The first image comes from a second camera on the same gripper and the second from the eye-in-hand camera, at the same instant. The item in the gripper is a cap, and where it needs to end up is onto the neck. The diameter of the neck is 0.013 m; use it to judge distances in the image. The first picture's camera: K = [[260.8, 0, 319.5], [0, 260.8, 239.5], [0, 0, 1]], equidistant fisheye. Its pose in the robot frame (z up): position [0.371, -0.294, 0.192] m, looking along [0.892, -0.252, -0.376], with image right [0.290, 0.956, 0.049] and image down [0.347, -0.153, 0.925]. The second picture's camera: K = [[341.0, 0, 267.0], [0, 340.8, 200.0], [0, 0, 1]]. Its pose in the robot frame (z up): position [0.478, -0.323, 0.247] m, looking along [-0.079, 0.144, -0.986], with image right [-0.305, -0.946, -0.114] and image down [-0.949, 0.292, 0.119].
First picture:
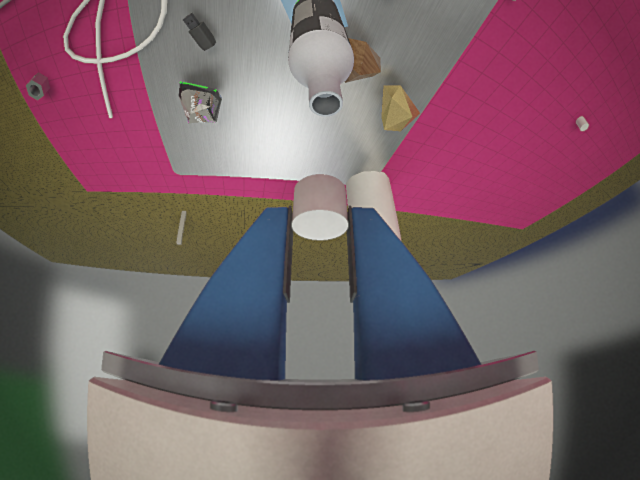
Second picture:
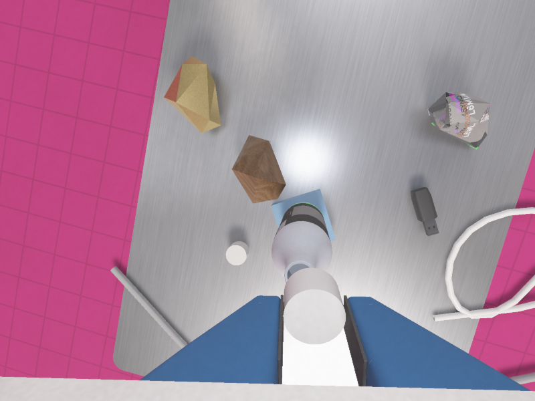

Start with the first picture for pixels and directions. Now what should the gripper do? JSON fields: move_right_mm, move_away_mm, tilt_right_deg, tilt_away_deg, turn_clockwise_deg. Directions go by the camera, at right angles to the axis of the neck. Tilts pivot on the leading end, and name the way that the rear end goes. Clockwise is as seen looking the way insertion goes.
{"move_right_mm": 4.5, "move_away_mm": -6.9, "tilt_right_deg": 2, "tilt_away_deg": 7, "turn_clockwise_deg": 0}
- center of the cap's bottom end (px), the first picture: (319, 190)
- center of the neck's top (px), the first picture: (326, 104)
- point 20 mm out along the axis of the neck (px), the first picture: (330, 141)
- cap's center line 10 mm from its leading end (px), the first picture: (319, 216)
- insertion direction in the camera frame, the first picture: [-0.05, -0.93, 0.38]
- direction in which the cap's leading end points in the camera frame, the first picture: [0.00, -0.88, 0.48]
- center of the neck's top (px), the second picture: (300, 276)
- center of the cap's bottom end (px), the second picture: (311, 292)
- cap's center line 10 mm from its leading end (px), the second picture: (313, 310)
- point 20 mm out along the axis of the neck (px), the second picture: (299, 295)
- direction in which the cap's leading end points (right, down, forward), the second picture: [0.06, -0.23, 0.97]
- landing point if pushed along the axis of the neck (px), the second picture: (310, 259)
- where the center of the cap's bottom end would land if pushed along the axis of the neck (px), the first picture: (315, 118)
